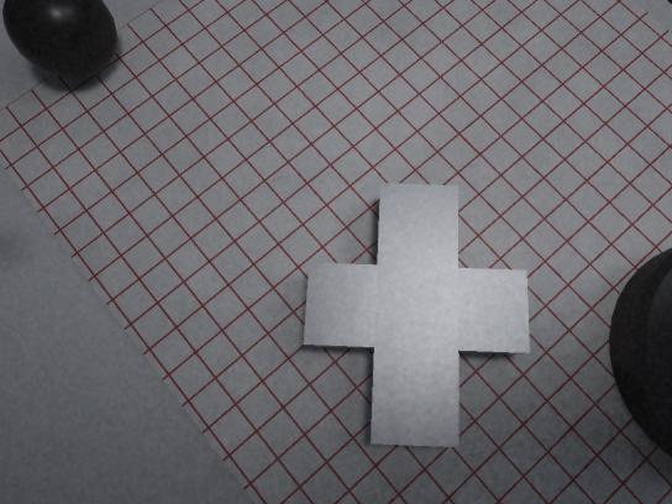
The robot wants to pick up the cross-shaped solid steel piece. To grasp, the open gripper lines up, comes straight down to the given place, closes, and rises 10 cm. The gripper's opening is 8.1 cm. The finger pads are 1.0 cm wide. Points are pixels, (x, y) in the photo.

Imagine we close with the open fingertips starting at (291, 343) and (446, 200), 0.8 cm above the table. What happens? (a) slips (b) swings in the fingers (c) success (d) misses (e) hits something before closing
e
